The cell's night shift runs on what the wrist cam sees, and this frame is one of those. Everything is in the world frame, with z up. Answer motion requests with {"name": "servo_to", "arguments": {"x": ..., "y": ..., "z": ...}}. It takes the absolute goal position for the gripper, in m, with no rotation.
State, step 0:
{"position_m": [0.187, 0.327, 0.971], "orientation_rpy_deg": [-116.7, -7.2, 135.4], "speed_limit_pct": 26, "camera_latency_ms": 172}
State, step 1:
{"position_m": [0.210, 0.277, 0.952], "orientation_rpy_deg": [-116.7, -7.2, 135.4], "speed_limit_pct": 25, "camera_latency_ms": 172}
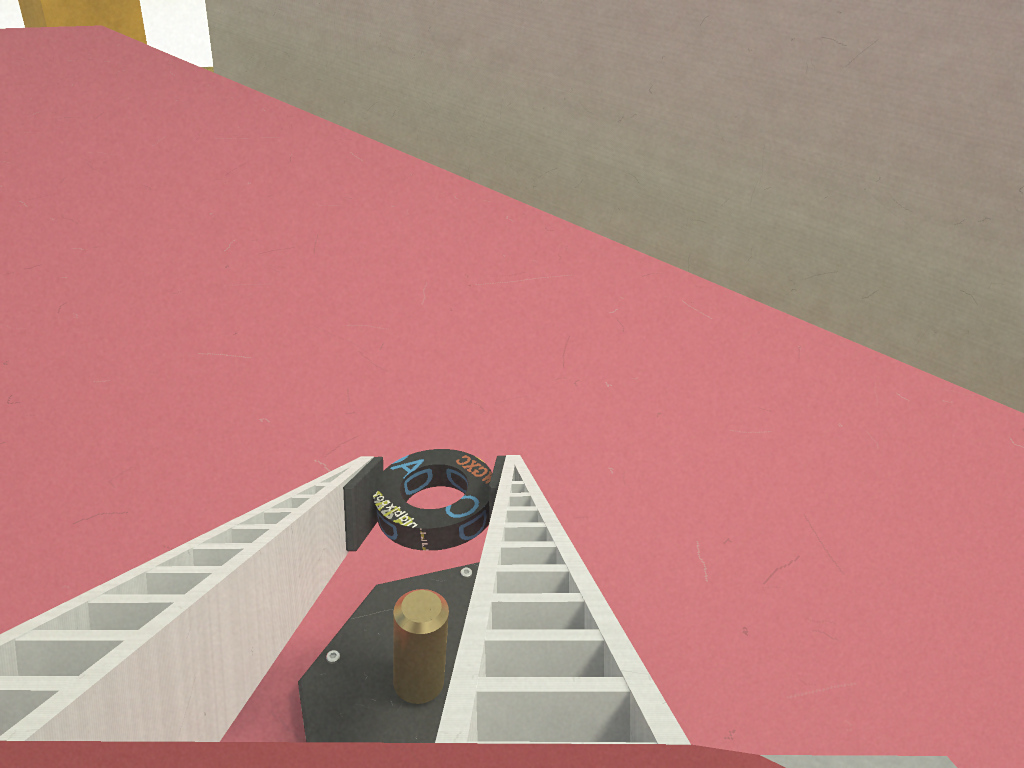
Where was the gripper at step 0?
[0.187, 0.327, 0.971]
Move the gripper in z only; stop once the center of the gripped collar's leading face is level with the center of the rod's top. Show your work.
Now at [0.210, 0.277, 0.952]
Move by [0.000, 0.000, -0.039]
x: 0.210 + 0.000 = 0.210
y: 0.277 + 0.000 = 0.277
z: 0.952 - 0.039 = 0.913
So: {"name": "servo_to", "arguments": {"x": 0.210, "y": 0.277, "z": 0.913}}
